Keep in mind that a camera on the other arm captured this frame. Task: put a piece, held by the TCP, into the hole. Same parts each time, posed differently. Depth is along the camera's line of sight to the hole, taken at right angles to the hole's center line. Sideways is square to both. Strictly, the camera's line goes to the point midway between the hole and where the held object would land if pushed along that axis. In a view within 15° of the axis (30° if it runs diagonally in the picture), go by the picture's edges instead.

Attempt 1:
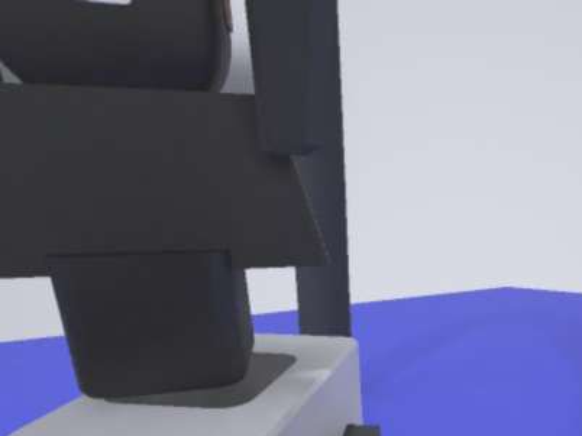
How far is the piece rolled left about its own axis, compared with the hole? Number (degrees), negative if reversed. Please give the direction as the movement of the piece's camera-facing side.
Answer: -22
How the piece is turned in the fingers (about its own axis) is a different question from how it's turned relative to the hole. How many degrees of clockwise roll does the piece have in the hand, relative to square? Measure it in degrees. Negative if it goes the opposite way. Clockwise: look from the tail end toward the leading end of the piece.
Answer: -22
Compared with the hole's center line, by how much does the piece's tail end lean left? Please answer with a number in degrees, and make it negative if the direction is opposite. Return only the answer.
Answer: 0
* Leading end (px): (178, 367)
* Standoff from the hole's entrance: 1 mm

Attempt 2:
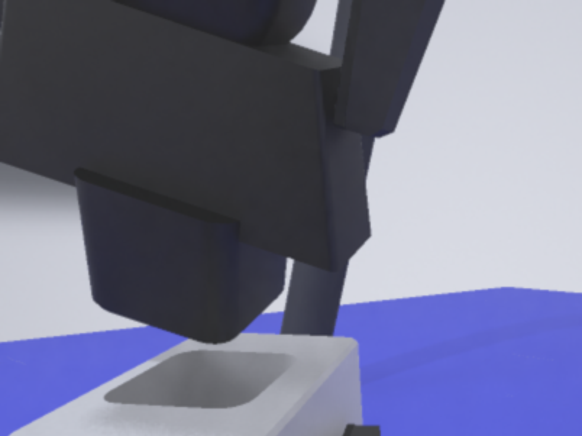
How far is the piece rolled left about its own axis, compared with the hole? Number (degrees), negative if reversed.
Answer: 2
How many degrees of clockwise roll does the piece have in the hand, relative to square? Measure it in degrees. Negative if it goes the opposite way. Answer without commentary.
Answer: -1
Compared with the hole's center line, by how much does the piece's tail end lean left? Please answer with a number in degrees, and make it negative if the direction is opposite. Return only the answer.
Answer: -6
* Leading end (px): (197, 295)
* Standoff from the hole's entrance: 12 mm

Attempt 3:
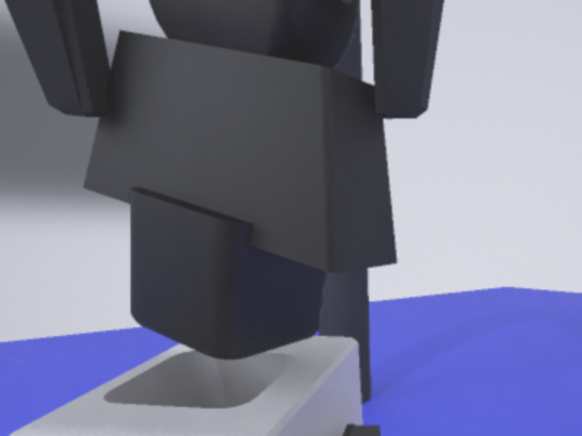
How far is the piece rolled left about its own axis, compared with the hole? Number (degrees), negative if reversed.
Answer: 20
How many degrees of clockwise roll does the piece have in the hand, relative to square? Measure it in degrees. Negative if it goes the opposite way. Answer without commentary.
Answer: 19
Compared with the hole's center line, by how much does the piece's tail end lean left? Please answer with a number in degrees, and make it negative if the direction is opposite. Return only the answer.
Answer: -10
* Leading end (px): (231, 326)
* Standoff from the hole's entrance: 7 mm

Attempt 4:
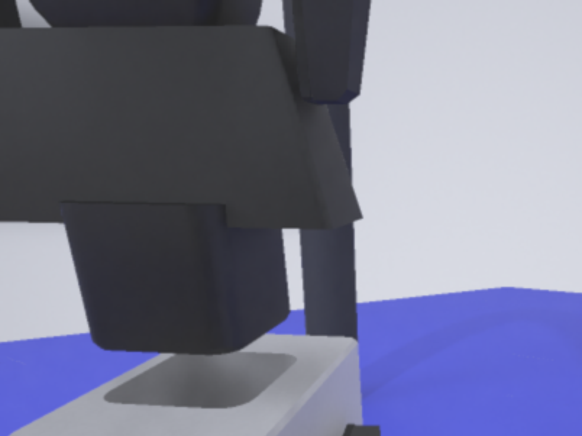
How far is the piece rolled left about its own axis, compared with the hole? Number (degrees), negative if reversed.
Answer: 0
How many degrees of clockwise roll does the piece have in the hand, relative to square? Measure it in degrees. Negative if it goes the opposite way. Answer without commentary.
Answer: 0
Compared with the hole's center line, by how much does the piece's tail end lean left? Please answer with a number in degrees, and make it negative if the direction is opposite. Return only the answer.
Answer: 0
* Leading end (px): (201, 330)
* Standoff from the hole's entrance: 8 mm

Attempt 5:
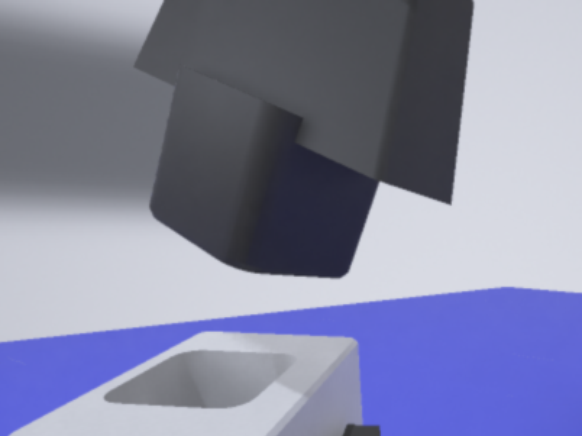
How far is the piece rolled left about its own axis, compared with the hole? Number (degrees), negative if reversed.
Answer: 26
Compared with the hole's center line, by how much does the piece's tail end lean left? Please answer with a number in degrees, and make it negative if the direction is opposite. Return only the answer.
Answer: -20
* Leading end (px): (253, 247)
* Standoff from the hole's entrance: 21 mm

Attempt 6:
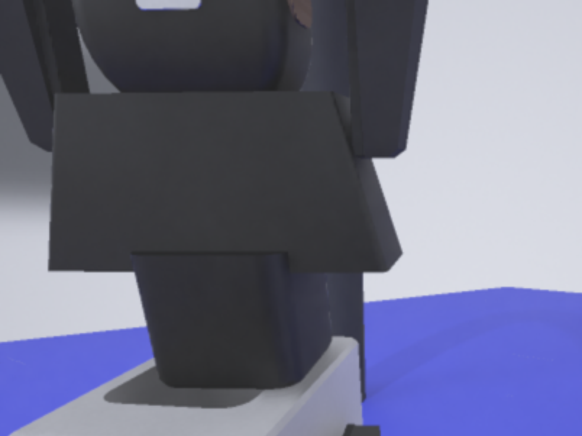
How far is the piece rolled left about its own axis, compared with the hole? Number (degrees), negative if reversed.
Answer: -3
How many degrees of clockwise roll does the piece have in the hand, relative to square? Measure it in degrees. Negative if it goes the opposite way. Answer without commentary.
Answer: -3
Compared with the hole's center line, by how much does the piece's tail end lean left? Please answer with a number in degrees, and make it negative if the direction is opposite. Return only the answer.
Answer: 1
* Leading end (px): (254, 362)
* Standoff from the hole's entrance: 1 mm
